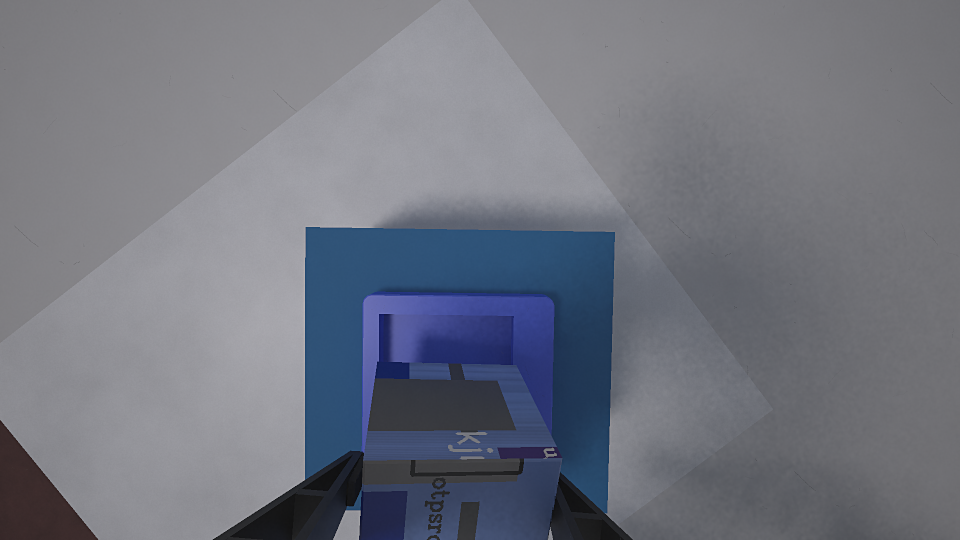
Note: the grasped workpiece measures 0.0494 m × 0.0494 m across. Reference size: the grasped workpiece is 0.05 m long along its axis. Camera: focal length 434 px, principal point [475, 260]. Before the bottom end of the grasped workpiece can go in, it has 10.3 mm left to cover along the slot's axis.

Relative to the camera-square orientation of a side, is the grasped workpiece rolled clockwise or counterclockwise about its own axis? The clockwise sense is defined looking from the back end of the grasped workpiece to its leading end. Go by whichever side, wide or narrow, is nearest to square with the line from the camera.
clockwise
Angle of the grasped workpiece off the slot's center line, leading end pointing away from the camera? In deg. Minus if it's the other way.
-11
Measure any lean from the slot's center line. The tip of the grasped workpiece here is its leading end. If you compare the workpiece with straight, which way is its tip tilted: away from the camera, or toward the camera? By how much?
Toward the camera, 11 degrees
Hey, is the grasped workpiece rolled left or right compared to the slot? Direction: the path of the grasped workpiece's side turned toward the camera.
right
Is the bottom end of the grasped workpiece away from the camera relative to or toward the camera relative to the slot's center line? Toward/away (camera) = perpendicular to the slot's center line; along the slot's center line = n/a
away
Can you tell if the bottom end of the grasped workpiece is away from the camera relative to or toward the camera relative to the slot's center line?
away
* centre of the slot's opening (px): [445, 381]
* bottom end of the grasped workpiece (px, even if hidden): [442, 423]
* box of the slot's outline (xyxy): [378, 314, 513, 448]
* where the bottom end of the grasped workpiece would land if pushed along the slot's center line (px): [444, 412]
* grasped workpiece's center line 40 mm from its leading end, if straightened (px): [432, 483]
